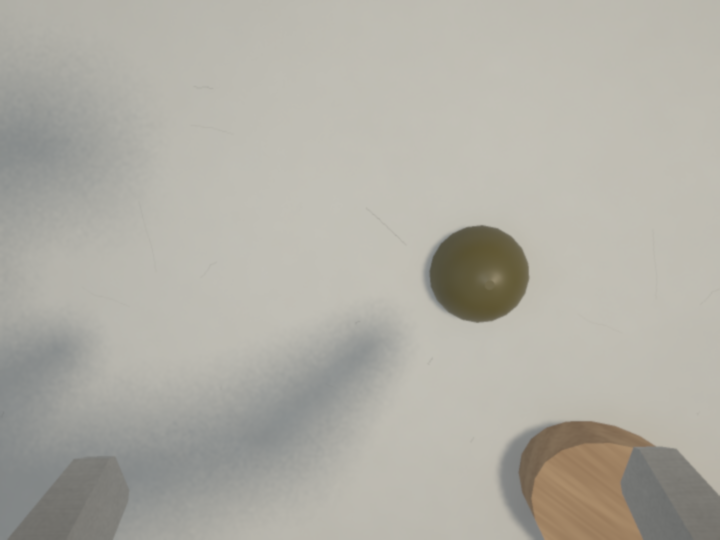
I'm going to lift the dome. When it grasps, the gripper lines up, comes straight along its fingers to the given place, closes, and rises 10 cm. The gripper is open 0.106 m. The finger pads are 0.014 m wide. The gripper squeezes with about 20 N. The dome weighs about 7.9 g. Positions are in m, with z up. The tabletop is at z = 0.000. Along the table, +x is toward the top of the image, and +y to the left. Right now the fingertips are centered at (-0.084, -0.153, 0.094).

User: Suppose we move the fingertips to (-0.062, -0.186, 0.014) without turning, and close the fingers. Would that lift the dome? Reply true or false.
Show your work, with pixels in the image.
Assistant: Open fingertips: (312, 285) and (612, 279)
Their height above the table: 0.014 m
Way in: clear.
The fingers overlap it by 0.006 m from their tips.
They meet a corner or a slope.
That's too steep for friction to hold.
Answer: false

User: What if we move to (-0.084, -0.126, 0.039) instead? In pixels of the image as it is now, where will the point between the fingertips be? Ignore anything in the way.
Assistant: (282, 367)

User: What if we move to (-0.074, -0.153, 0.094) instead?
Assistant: (372, 427)
